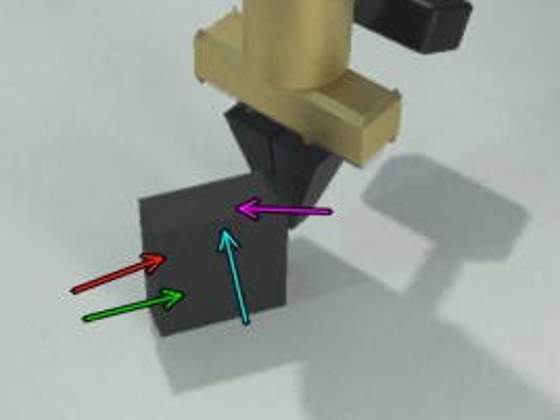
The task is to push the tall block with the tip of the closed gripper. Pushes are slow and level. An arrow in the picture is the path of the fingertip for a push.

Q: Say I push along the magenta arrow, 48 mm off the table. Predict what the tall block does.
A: It slides, and turns counterclockwise by about 30° (seen from above).

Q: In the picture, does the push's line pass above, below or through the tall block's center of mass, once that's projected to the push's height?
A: Above it

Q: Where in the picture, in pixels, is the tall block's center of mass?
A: (214, 254)

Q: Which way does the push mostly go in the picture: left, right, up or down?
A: left
